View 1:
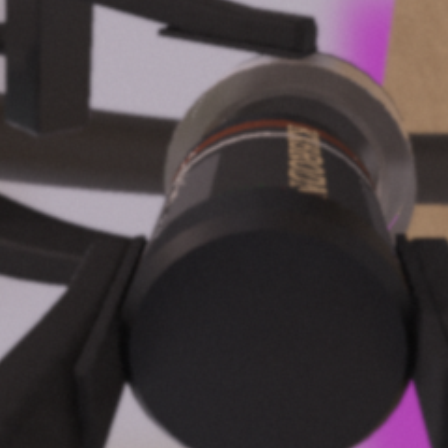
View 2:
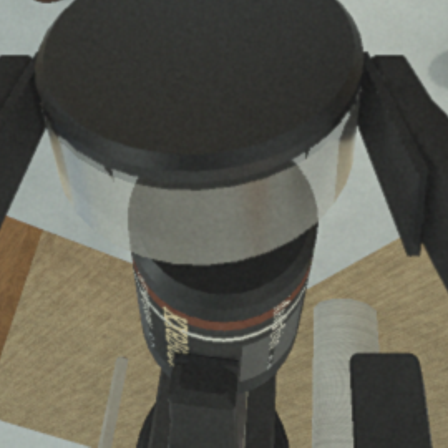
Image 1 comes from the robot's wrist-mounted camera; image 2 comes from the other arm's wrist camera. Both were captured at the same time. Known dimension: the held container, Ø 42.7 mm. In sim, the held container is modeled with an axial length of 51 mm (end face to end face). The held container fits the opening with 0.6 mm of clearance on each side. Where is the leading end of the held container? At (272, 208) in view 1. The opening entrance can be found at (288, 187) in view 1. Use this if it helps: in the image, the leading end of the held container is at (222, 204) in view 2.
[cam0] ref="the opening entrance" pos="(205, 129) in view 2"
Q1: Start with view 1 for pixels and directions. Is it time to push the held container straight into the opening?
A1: No. Tilt the held container's rear end 7° left, pivoting on its leading end. Shift the held container 1.7 mm right and 2.5 mm to the far side. Then slide it straight in.
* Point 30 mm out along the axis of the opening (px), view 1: (272, 234)
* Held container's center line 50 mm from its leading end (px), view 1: (268, 350)
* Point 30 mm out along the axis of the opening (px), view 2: (212, 221)
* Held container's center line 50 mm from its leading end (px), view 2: (219, 306)
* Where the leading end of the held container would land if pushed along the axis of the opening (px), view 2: (218, 132)
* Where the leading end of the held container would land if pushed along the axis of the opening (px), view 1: (284, 175)
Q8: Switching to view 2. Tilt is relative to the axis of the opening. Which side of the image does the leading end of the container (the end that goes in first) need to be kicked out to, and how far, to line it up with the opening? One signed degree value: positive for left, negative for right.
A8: 3°
